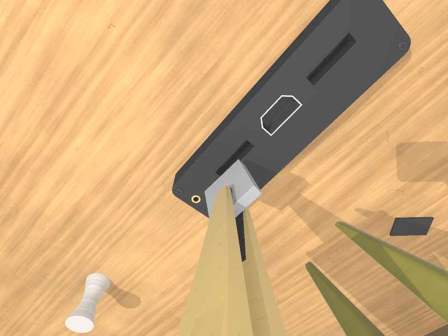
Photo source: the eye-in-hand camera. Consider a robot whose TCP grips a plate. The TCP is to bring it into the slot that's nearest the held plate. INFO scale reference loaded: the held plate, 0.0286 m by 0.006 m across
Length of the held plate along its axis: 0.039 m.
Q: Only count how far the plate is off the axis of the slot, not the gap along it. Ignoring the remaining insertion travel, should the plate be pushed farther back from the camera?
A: No.
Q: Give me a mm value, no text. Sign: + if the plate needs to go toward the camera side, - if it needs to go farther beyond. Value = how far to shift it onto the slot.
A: 7
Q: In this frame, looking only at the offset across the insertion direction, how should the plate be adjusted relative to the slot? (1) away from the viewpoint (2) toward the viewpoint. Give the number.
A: 2
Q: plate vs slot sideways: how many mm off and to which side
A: 7 mm, left
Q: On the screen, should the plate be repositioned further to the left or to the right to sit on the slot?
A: It should be repositioned further to the right.
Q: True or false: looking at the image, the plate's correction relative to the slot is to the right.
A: True
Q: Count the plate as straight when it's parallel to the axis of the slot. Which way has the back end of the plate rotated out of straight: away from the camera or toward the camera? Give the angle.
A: Toward the camera, 6°
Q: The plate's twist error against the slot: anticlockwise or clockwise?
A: The twist error is clockwise.
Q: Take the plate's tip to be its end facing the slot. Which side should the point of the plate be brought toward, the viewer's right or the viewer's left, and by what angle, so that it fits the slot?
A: The viewer's right, 7°
